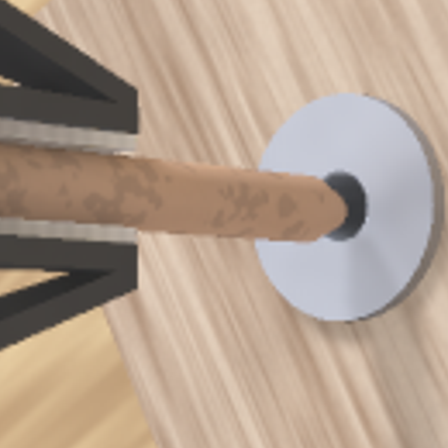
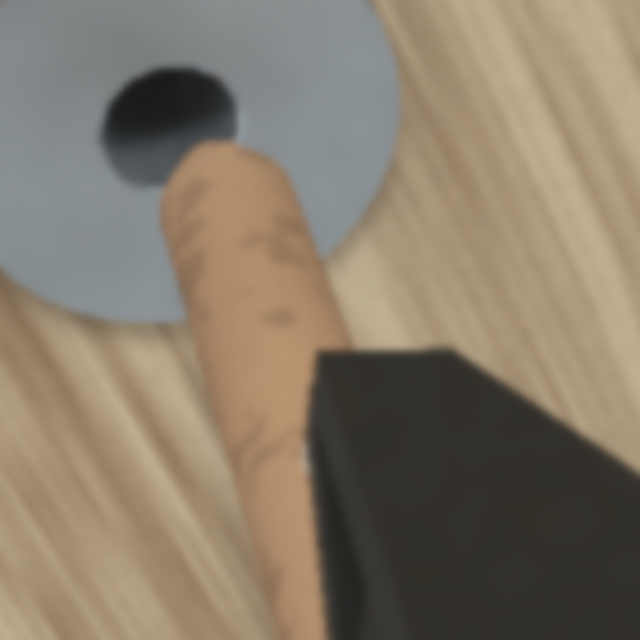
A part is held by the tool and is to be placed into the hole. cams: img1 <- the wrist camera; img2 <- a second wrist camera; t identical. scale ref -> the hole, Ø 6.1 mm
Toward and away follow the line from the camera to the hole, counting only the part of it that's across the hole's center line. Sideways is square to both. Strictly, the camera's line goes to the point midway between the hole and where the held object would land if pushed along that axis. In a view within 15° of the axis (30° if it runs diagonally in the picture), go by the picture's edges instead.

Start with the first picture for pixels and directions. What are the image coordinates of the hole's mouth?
(338, 207)
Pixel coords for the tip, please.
(332, 211)
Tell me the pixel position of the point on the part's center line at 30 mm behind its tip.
(88, 189)
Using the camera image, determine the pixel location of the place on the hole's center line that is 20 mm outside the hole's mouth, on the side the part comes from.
(190, 195)
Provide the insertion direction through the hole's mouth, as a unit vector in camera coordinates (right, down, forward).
[0.67, 0.02, 0.74]
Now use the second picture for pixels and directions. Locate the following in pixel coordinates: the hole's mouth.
(171, 130)
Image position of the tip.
(214, 170)
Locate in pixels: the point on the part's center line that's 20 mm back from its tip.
(294, 411)
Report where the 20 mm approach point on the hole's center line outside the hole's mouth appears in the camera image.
(252, 365)
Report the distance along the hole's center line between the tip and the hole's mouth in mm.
3 mm
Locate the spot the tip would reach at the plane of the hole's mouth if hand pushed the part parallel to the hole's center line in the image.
(203, 140)
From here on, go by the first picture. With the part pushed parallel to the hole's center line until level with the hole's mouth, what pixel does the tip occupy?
(352, 212)
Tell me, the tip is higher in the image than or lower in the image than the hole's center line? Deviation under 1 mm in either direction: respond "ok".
ok
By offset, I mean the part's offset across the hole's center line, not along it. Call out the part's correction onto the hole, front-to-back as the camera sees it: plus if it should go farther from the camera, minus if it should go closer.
+2 mm
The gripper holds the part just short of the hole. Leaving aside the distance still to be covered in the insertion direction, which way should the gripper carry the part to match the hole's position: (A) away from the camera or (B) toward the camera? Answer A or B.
A
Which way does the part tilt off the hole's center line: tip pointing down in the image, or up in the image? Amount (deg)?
0 degrees
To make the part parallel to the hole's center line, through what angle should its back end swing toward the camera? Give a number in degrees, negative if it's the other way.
1
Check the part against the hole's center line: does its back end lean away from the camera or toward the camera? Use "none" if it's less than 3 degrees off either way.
none
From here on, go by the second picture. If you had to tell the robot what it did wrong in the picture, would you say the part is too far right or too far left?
I'd say it's too far right.
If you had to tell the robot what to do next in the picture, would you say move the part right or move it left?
I'd say move it left.
